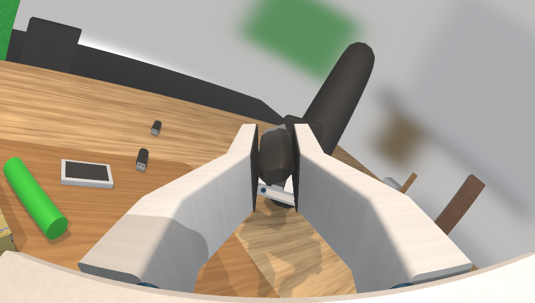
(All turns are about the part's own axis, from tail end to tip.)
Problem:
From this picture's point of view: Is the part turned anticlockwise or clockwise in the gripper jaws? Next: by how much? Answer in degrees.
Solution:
18 degrees anticlockwise

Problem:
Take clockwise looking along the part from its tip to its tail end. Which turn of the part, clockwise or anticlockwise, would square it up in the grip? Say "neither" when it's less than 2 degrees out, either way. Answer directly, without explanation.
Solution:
anticlockwise

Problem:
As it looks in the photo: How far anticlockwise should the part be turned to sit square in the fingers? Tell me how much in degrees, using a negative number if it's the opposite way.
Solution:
-18

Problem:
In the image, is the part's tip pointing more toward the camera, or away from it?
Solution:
away

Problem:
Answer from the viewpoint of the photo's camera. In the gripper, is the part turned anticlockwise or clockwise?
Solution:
anticlockwise
